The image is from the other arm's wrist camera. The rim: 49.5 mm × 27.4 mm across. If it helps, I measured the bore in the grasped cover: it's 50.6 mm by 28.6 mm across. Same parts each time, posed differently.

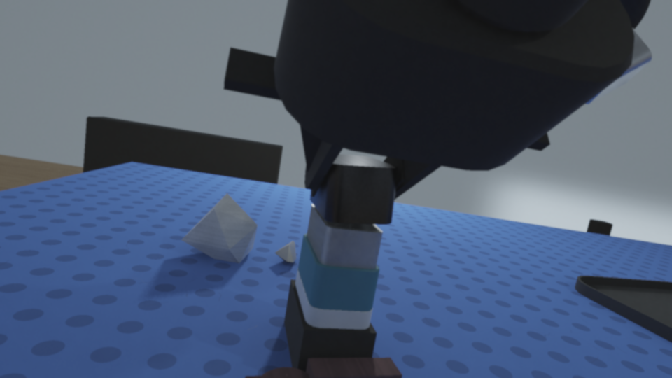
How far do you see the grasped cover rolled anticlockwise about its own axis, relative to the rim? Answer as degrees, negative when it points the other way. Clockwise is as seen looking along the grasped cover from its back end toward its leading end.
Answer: 0
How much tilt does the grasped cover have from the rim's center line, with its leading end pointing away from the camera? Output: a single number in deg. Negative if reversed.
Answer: 1
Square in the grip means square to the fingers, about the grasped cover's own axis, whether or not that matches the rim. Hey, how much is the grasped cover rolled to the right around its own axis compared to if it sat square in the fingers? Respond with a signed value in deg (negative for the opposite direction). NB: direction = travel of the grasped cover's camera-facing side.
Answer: 0

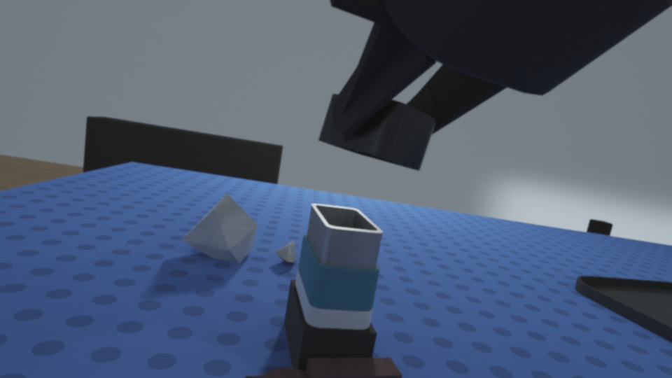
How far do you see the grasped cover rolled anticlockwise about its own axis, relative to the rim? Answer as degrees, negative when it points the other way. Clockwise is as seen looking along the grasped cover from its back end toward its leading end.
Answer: 23
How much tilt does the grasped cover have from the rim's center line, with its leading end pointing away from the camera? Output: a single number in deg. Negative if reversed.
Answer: -5
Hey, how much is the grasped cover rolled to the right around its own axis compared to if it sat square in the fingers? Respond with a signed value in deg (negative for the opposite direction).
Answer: 4

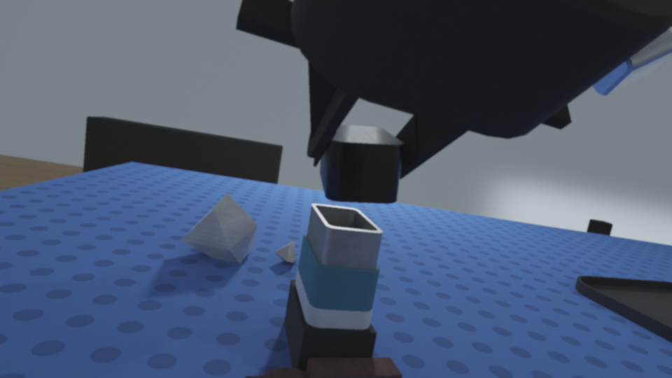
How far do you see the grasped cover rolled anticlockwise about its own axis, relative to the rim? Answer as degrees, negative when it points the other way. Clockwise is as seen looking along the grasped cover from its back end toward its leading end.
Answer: -6
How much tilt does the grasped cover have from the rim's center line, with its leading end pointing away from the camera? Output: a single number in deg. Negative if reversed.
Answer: 8
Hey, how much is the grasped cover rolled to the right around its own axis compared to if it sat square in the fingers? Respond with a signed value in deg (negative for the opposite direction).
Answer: -5

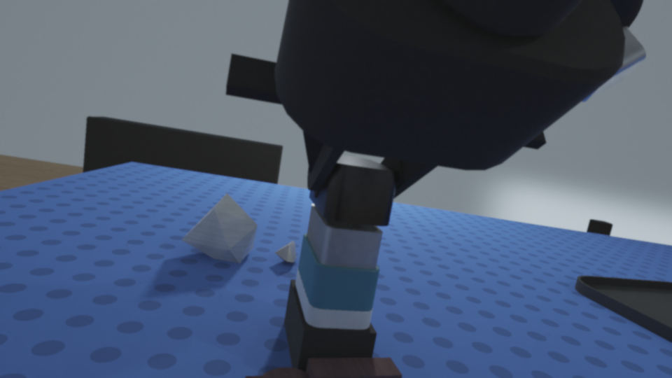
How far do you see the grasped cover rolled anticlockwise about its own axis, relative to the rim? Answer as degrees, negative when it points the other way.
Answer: 0
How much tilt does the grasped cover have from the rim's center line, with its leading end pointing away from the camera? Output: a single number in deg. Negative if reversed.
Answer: 0
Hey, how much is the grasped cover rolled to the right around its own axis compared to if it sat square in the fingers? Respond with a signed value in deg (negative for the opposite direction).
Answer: 0

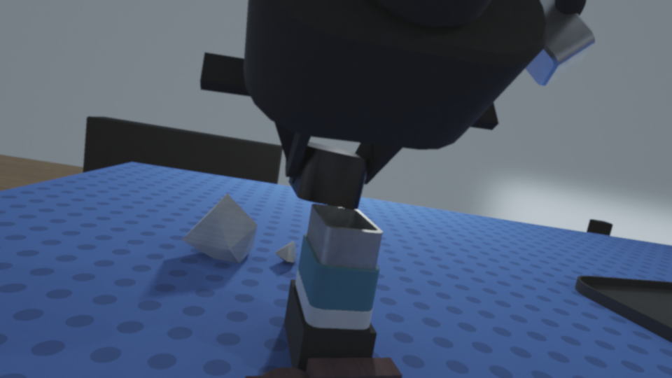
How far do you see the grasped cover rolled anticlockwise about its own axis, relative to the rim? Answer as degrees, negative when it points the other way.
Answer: 0
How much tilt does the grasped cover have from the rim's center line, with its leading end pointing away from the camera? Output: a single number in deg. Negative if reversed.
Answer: -1
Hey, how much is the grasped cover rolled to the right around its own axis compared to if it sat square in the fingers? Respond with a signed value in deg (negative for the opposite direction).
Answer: 0

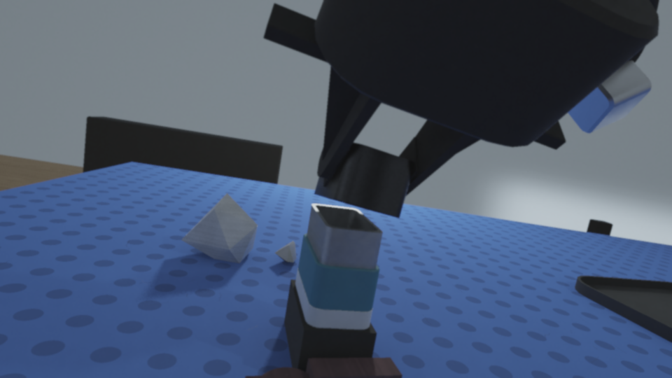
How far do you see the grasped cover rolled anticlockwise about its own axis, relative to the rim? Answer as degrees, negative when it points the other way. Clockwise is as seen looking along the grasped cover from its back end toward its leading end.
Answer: 0
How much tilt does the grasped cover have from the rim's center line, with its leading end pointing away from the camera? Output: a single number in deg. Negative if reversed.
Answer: -11
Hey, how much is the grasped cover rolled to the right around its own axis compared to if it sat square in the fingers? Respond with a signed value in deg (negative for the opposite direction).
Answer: 0

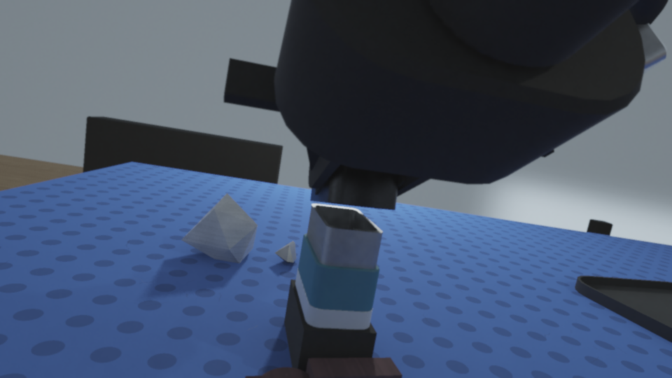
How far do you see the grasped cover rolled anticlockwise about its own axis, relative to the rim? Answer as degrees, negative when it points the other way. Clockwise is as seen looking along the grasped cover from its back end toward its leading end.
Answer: 0
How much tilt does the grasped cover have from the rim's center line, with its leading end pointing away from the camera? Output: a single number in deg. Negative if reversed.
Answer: -11
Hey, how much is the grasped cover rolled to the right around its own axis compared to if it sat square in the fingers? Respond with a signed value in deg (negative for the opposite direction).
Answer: 0

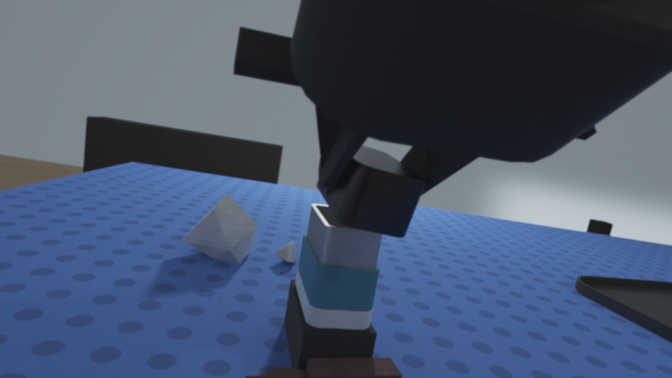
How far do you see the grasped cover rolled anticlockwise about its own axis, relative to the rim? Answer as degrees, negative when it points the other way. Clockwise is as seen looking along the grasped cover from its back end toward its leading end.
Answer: 3
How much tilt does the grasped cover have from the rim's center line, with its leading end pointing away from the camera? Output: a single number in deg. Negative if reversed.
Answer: 5
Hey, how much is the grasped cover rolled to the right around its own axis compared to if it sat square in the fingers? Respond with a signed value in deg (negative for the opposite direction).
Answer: 3
